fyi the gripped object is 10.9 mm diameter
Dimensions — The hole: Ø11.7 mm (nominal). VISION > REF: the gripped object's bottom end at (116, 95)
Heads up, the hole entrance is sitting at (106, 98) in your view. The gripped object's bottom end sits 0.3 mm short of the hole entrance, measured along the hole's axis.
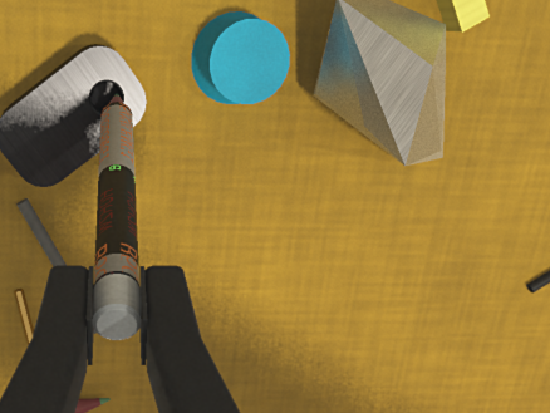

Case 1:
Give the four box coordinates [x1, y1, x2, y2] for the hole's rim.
[90, 81, 122, 114]
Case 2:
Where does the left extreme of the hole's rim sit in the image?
(90, 98)
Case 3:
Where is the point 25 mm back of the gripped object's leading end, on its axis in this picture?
(116, 124)
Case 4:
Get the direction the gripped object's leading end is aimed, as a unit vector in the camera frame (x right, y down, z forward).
[0.00, -0.63, 0.78]
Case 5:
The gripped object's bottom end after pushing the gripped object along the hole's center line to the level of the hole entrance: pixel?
(116, 94)
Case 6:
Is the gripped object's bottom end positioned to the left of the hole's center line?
No
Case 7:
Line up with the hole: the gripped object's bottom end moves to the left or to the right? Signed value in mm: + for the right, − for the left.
-3.8
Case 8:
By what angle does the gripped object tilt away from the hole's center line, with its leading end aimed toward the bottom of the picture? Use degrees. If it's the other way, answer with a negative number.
-17
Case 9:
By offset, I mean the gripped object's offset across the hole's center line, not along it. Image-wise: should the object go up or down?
Down
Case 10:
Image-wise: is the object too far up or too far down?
Too far up
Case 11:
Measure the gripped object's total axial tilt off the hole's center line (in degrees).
18
